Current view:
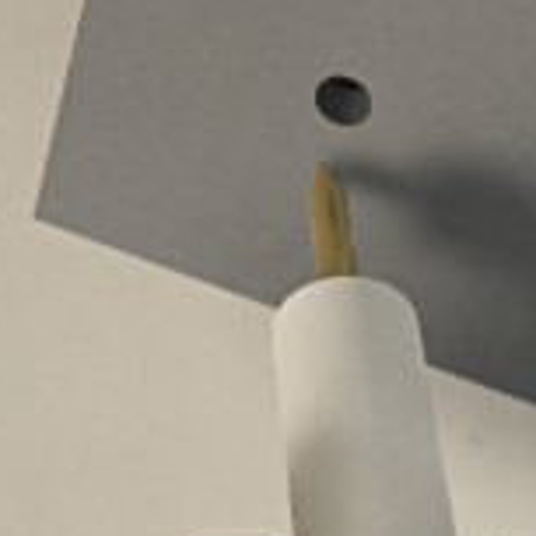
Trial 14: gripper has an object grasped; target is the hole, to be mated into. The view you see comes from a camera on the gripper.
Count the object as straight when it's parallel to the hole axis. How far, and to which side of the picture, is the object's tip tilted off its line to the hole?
12° to the left
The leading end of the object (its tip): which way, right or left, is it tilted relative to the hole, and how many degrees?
Left, 12°
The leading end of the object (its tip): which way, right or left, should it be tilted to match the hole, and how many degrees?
Right, 12°
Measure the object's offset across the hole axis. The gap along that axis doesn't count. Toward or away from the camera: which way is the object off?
Away from the camera
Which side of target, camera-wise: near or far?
Far.
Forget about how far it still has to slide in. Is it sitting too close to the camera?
No
